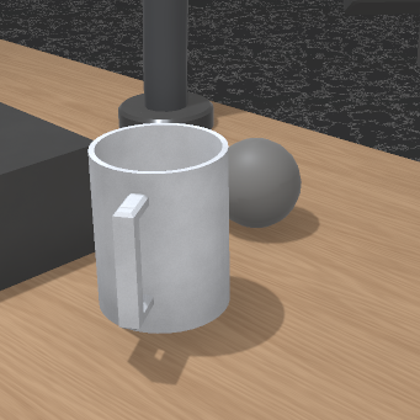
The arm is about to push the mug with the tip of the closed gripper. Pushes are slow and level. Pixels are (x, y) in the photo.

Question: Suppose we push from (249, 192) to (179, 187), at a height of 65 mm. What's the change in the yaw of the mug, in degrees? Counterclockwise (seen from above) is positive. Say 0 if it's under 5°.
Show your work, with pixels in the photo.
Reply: In the photo, it goes mostly left.
The center of mass is at (159, 239). Projected to the push's height, it's at (158, 210).
The push's line passes above the center of mass.
Pushing left, above the center of mass, turns it counterclockwise.
Answer: 26
